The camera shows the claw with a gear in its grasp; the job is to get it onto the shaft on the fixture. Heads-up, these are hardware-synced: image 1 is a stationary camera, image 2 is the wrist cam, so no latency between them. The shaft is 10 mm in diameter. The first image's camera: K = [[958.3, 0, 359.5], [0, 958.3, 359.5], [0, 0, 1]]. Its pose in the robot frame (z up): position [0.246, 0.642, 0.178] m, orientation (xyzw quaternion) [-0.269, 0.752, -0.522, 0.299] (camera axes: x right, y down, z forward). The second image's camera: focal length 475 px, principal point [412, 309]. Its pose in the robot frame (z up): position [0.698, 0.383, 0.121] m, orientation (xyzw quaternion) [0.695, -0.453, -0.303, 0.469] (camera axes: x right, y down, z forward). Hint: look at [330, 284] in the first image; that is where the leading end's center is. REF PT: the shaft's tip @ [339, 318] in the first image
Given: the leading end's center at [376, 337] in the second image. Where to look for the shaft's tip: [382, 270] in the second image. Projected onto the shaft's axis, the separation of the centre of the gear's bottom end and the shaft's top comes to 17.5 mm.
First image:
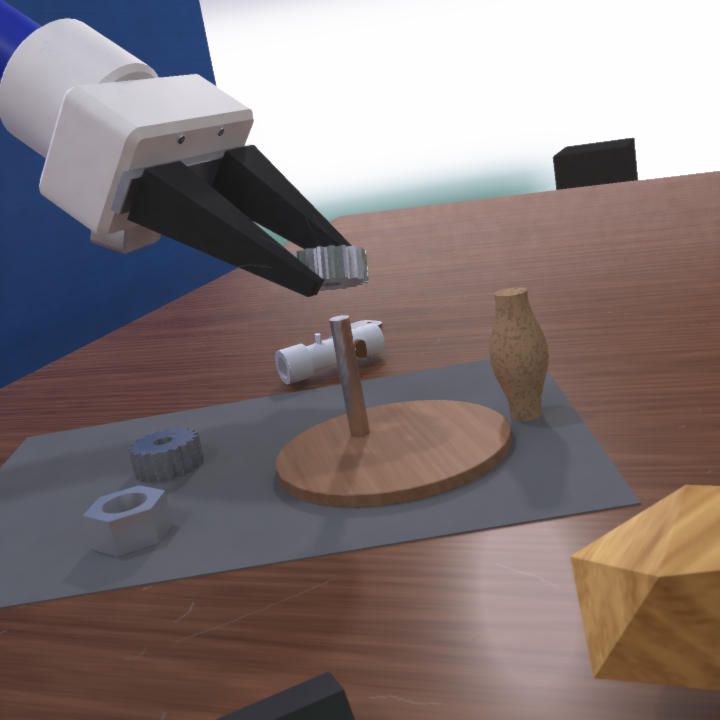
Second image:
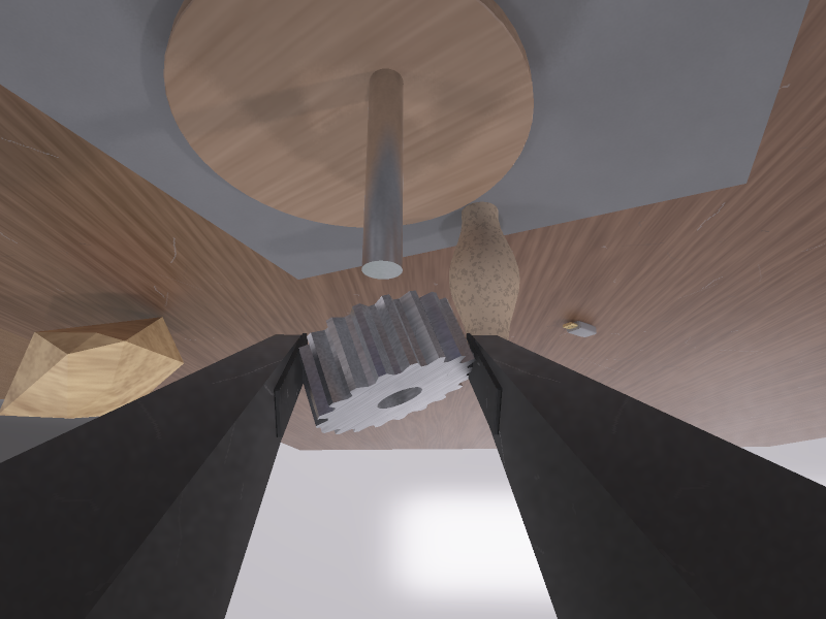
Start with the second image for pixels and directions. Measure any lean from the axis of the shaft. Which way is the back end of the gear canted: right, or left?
It's canted right.

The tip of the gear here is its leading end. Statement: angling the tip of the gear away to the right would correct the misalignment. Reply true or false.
true

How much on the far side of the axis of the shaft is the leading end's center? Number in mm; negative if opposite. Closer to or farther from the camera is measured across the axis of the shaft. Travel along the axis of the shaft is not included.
-0.7

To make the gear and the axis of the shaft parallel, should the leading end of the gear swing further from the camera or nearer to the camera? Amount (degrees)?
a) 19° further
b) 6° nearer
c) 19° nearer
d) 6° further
b

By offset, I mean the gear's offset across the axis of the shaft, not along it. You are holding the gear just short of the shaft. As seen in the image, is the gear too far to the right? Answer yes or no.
No

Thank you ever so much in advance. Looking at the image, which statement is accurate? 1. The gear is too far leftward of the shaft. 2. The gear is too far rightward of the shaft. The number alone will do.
1
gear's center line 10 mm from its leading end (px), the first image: [329, 264]
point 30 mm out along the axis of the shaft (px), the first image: [328, 258]
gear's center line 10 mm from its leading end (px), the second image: [391, 375]
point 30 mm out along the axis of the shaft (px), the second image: [379, 391]
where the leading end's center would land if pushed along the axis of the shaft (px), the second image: [378, 268]
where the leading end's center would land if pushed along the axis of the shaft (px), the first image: [337, 318]
